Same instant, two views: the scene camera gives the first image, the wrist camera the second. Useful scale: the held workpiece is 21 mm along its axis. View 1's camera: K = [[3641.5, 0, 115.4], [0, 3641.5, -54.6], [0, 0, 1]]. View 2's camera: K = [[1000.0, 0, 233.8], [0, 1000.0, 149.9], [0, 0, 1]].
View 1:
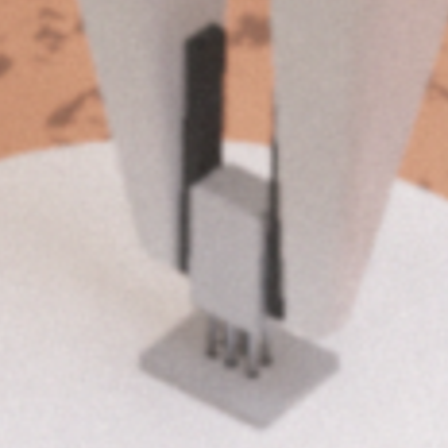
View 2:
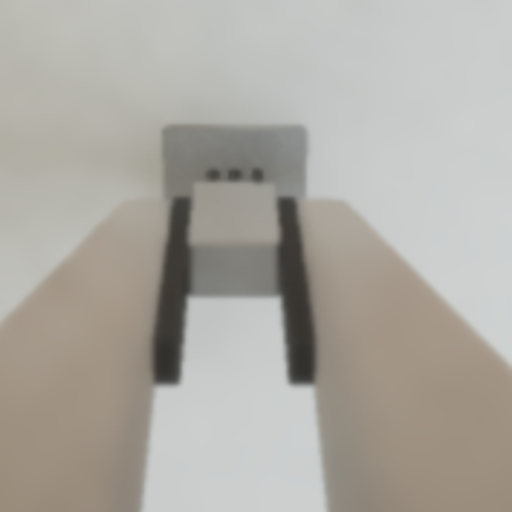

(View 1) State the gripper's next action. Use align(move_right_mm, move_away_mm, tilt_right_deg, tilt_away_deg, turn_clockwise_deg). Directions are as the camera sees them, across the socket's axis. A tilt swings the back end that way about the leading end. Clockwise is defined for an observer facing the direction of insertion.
align(0.0, 0.0, 0, 0, 0)
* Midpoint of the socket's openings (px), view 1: (239, 357)
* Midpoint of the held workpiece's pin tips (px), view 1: (238, 355)
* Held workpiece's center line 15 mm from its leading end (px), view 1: (243, 237)
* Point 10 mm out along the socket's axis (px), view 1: (241, 279)
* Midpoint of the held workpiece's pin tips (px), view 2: (234, 185)
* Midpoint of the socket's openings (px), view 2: (234, 185)
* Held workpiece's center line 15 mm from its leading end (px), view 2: (234, 243)
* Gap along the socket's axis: 0.2 mm
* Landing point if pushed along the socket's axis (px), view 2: (234, 185)
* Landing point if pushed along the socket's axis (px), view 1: (238, 357)
